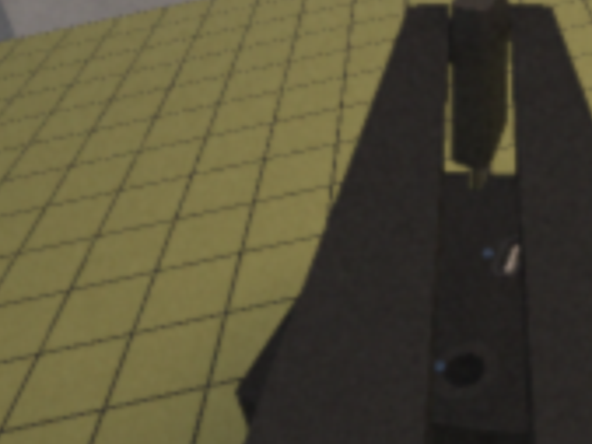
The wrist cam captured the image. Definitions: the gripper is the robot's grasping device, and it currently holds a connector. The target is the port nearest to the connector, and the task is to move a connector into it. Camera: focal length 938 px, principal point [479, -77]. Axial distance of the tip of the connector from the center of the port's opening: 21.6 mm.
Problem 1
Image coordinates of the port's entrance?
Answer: [511, 255]

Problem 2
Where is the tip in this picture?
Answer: [479, 174]

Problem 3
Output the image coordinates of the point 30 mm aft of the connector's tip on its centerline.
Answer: [479, 24]

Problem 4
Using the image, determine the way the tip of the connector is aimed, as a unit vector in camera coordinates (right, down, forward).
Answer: [0.00, 0.89, 0.45]

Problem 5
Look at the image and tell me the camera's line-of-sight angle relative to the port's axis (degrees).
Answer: 52°

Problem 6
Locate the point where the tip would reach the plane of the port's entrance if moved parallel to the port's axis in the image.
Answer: [503, 278]

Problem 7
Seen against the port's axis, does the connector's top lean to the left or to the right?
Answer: right

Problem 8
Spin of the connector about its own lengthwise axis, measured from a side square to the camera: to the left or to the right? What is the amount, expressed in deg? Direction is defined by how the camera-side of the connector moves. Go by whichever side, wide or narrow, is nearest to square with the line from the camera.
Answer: Hard to tell from this view: probably between 31° left and 2° left. I'd look again from closer, or from another side.

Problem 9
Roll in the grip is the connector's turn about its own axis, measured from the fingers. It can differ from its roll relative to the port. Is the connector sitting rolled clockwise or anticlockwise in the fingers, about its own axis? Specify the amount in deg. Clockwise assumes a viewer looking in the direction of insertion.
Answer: Can't tell exactly from this view: probably between 25° clockwise and 3° anticlockwise. I'd look again from closer, or from another side.

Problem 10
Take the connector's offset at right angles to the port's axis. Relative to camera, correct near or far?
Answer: Far

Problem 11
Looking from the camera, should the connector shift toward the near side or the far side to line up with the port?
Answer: Far side

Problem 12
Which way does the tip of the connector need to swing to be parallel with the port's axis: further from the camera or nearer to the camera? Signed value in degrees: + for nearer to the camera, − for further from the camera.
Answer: +9

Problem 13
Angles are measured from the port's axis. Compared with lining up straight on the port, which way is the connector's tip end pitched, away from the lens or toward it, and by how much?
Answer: Away from the lens, 9°

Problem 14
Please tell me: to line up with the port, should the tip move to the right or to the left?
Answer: right

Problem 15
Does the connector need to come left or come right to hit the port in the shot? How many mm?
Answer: Right, 2.2 mm

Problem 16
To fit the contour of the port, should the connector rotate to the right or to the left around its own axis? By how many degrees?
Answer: Can't tell exactly from this view: probably between 19° left and 9° right. A closer look or another angle would help.
